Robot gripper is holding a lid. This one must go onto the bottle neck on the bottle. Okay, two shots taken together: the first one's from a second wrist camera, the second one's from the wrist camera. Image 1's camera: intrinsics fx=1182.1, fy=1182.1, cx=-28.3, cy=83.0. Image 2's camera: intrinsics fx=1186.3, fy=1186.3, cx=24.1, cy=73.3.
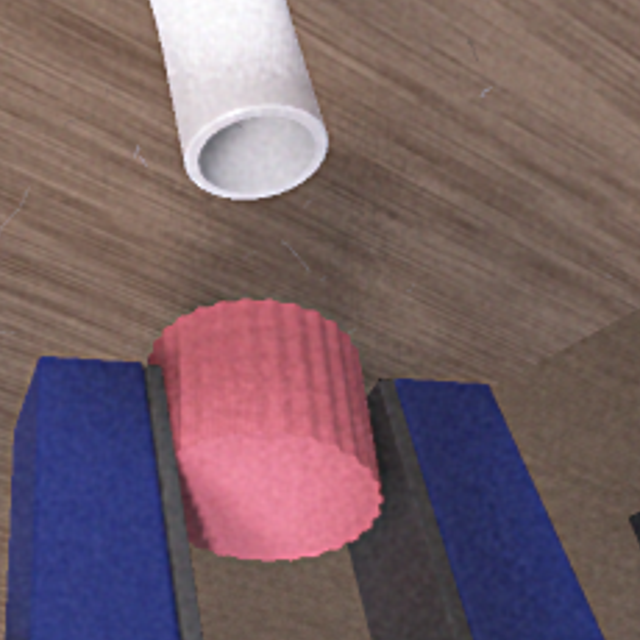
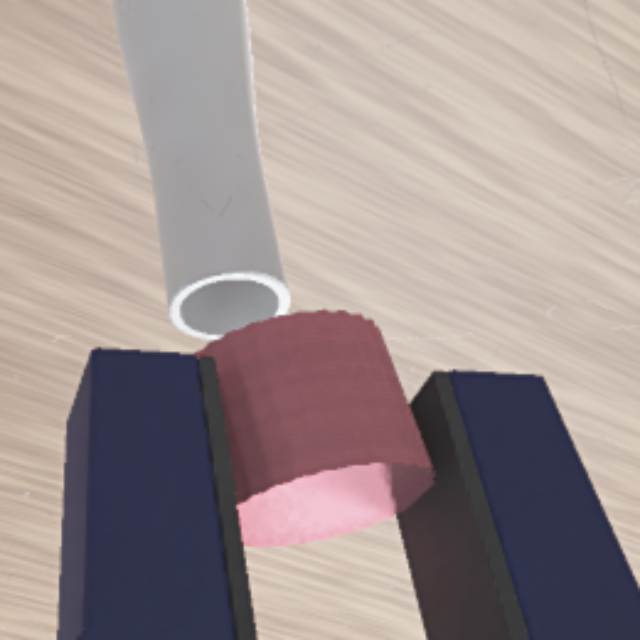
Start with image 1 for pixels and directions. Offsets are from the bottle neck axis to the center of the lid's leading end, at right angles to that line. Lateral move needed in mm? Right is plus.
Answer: 4.8 mm
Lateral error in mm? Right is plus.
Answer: -4.8 mm
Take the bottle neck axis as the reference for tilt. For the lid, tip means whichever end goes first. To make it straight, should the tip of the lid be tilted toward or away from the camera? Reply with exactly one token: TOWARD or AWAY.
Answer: TOWARD
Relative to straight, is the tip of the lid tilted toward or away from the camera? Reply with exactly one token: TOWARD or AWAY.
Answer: AWAY
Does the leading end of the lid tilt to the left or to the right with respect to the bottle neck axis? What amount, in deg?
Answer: Right, 6°
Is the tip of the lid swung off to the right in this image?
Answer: Yes.
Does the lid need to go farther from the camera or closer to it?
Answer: Closer to the camera, by 12.5 mm.
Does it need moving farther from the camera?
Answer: No.
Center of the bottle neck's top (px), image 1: [256, 155]
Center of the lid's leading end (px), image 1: [252, 367]
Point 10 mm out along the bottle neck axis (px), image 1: [277, 240]
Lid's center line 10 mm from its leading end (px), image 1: [259, 460]
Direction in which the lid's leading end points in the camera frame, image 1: [0.12, -0.63, 0.77]
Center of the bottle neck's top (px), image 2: [229, 308]
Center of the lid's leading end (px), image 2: [278, 360]
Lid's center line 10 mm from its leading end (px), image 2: [311, 464]
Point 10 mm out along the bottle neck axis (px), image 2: [242, 389]
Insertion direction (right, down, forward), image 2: [-0.02, -0.71, 0.71]
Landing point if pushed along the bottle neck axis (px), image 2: [254, 234]
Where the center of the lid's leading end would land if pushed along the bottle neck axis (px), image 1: [225, 241]
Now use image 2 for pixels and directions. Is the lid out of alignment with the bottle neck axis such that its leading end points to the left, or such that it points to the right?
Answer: Left
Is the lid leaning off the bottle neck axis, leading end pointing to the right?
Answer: No
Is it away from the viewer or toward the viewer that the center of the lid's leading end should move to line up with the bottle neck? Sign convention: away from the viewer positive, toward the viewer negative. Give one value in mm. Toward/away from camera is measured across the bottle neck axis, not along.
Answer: +12.8
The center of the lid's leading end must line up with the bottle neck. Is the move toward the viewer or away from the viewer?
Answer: Away
